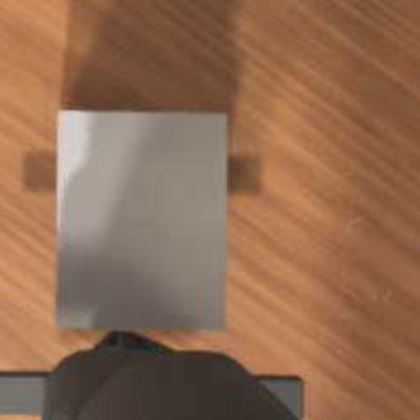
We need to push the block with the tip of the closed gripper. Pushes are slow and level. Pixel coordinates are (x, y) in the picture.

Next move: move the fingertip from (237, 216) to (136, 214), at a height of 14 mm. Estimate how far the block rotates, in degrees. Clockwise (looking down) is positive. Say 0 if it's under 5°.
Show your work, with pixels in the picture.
In the picture, it goes mostly left.
The center of mass is at (130, 216). Projected to the push's height, it's at (124, 214).
The push's line passes through the center of mass.
Pushing left, through the center of mass, slides it with almost no turn.
Answer: 0
